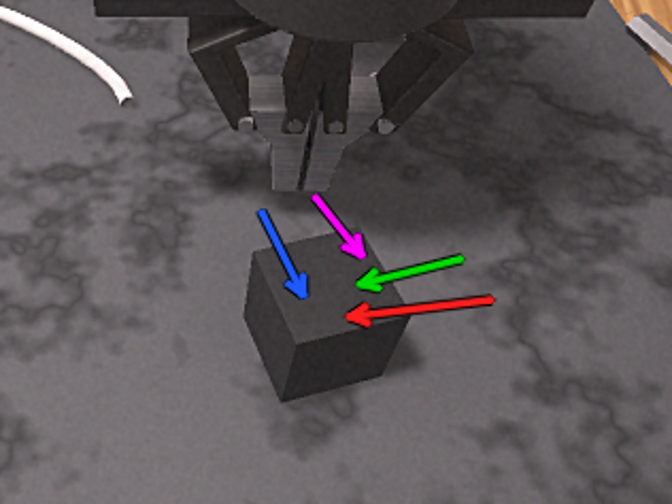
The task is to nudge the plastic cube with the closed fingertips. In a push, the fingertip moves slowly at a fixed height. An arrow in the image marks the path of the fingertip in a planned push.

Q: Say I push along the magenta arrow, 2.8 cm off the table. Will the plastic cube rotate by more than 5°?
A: Yes
